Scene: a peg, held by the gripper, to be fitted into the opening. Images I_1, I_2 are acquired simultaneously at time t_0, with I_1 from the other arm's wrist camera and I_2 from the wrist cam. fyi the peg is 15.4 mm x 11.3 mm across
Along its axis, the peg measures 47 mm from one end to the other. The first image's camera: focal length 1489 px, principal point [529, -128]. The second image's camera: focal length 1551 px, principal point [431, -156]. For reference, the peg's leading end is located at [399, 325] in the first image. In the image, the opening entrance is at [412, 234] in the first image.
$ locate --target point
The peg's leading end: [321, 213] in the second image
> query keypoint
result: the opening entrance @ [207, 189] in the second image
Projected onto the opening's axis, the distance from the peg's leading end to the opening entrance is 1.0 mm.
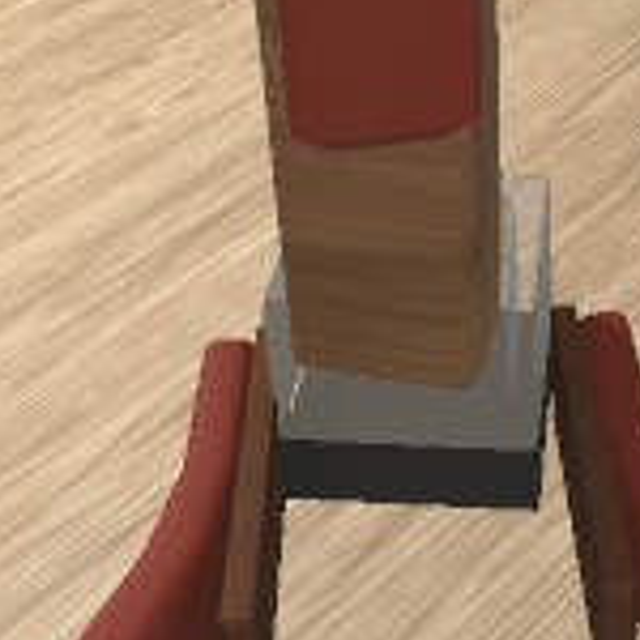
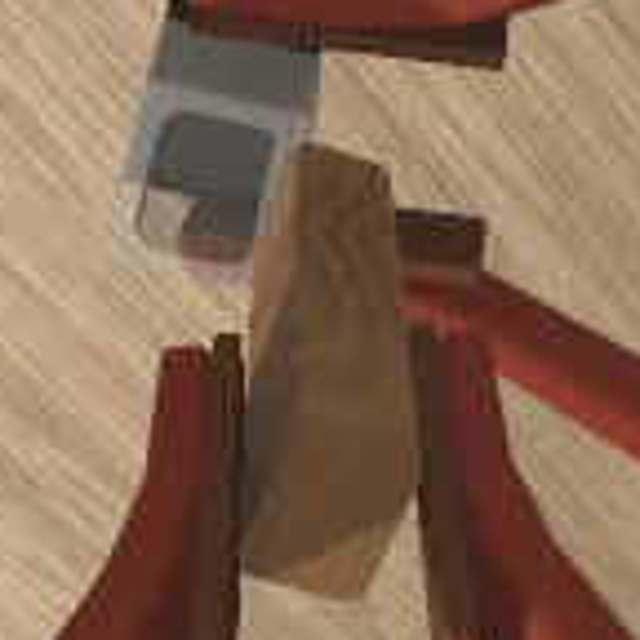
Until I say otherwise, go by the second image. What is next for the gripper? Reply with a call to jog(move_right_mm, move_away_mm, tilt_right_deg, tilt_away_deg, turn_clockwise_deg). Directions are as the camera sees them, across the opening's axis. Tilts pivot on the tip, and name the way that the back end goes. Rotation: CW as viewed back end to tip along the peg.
jog(-12.7, -0.7, -3, 1, -6)

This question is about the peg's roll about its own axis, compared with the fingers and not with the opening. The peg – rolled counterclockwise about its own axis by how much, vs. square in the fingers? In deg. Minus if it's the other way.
-22.6
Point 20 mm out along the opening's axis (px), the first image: [398, 41]
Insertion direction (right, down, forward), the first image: [0.03, 0.90, 0.43]
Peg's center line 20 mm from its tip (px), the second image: [324, 319]
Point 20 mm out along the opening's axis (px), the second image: [185, 295]
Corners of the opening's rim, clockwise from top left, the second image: [164, 104], [287, 133], [248, 270], [128, 243]
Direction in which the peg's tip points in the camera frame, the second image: [-0.08, -0.29, 0.95]
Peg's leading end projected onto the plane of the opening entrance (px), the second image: [321, 208]
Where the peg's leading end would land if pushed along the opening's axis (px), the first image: [399, 335]
